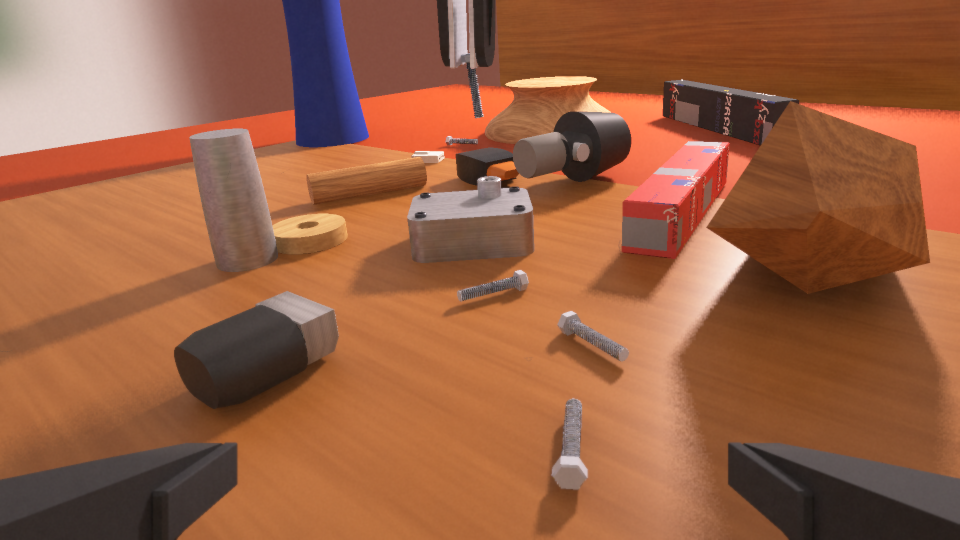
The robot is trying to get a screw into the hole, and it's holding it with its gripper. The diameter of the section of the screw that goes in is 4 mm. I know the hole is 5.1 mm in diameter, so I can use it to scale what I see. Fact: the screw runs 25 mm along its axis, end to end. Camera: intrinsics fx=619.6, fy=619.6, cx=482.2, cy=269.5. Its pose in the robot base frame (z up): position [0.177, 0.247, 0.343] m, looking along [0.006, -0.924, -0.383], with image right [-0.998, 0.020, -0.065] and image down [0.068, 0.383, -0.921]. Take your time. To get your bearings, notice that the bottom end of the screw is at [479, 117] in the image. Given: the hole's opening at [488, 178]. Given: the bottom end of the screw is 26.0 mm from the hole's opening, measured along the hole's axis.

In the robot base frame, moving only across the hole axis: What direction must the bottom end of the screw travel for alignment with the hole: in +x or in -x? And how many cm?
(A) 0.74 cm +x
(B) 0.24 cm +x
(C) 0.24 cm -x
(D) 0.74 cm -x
C
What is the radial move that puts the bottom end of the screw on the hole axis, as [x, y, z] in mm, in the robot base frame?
[-2.4, 0.6, 0.0]
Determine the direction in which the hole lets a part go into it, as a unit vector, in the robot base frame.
[0.00, 0.00, -1.00]
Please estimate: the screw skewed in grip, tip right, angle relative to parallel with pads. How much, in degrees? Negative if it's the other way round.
+8.6
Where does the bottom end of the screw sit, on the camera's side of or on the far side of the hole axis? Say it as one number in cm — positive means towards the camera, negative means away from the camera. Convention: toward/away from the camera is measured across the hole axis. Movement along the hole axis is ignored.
-0.05
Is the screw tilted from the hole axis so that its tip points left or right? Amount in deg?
Right, 5.4 deg
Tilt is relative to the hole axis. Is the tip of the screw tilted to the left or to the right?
The tip is tilted to the right.
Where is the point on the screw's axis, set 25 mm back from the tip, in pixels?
[468, 54]
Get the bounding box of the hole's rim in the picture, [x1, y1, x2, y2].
[482, 177, 494, 180]
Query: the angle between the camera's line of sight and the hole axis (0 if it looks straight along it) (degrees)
75.8 deg
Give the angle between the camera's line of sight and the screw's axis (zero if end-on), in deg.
82.6 deg
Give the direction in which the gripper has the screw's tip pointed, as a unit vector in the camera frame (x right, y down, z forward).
[0.16, 0.92, 0.36]
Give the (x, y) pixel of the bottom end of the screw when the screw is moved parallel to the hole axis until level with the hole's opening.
[483, 178]
